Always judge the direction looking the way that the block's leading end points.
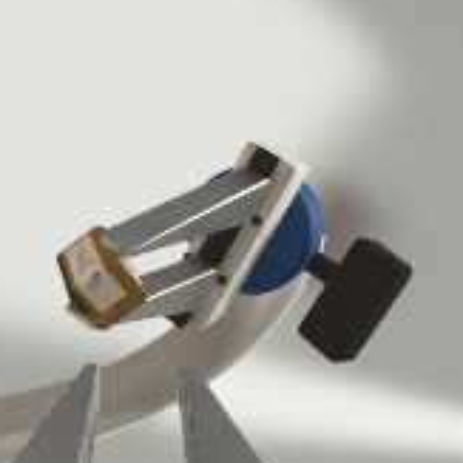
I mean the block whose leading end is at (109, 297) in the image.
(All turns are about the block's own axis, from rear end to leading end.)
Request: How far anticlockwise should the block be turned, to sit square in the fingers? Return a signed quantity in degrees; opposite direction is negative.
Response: -29
